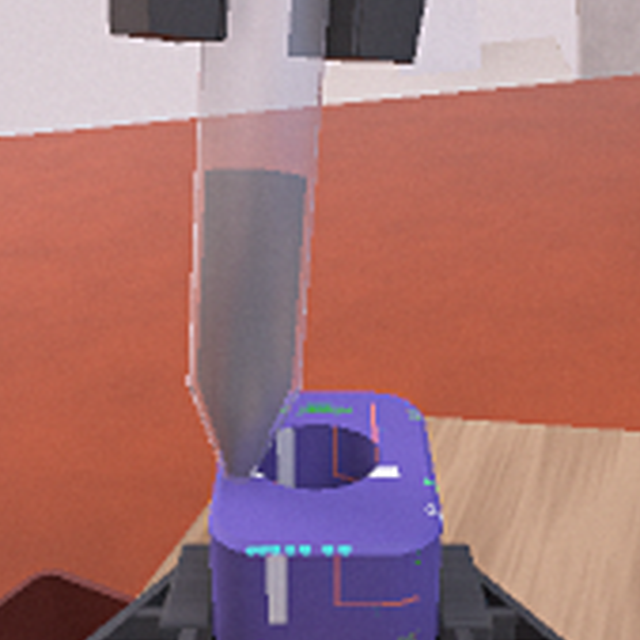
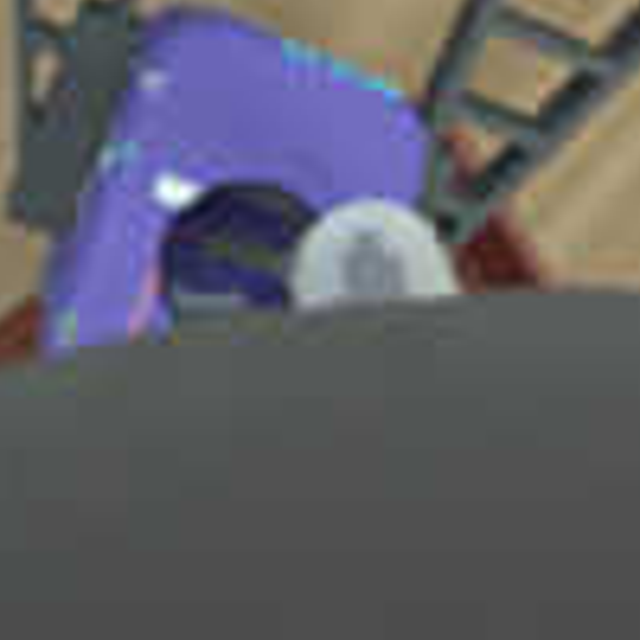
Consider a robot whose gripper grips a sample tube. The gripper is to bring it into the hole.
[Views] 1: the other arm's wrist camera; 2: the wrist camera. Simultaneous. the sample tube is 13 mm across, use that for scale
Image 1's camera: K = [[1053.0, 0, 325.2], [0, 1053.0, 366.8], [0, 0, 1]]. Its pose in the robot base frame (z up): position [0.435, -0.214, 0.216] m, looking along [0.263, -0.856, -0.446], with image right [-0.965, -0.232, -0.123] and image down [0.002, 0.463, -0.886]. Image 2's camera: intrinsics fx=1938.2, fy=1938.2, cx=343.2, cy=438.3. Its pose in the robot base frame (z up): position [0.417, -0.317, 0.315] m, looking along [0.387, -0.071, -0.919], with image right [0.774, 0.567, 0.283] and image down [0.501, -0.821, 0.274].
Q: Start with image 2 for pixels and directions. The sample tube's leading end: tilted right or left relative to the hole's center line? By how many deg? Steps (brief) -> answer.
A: Leading end at (363, 241)
10 mm back along its center line: (369, 271)
If it were straight, that would be at (383, 261)
The difference has a component of 13.4 px left
At about 11.49 px/mm, that's 13.4 / 11.49 = 1.2 mm
Its back end leans asin(1.2 / 10) = 7° that way, so its leading end points right
=> 7 degrees right
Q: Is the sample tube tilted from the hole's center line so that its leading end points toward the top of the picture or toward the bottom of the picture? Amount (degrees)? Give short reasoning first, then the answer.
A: Leading end at (363, 241)
10 mm back along its center line: (369, 271)
If it were straight, that would be at (383, 261)
The difference has a component of 9.9 px toward the bottom of the picture
At about 11.52 px/mm, that's 9.9 / 11.52 = 0.9 mm
Its back end leans asin(0.9 / 10) = 5° that way, so its leading end points toward the top of the picture
=> 5 degrees up
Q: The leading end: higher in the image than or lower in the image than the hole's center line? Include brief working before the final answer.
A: Leading end at (363, 241), hole at (245, 268)
Gap along the axis ≈ 0.3 mm
Pushed straight in, it lands at (363, 241)
Its miss has a component of 24.2 px toward the top of the picture
Scale that way ≈ 10.93 px/mm
Offset = 24.2 / 10.93 = 2.2 mm
=> higher
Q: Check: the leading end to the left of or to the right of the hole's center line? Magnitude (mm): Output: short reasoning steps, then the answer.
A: Leading end at (363, 241), hole at (245, 268)
Gap along the axis ≈ 0.3 mm
Pushed straight in, it lands at (363, 241)
Its miss has a component of 117.8 px right
Scale that way ≈ 10.95 px/mm
Offset = 117.8 / 10.95 = 10.8 mm
=> 10.8 mm right
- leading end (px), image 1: (239, 478)
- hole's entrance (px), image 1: (316, 455)
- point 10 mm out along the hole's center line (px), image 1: (315, 383)
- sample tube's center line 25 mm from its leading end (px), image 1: (250, 274)
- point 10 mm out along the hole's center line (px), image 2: (258, 289)
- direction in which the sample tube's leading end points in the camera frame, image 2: [-0.04, -0.35, 0.94]
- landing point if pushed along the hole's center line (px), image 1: (239, 480)
